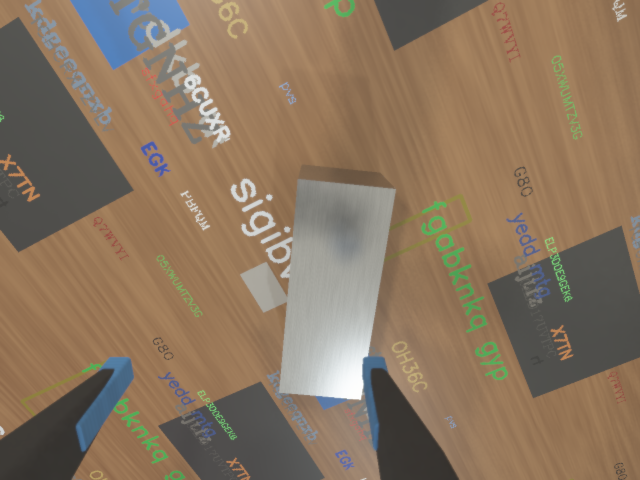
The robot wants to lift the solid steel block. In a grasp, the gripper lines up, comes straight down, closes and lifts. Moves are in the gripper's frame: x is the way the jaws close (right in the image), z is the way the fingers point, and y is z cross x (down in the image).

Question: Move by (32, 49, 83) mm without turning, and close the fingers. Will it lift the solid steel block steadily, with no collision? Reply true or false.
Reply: false

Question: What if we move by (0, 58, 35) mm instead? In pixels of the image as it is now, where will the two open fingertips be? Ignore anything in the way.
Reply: (184, 423) and (349, 422)

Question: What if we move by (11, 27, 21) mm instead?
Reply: (192, 391) and (380, 391)

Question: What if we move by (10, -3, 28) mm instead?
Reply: (187, 317) and (379, 317)

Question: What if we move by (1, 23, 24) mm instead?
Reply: (170, 378) and (356, 378)
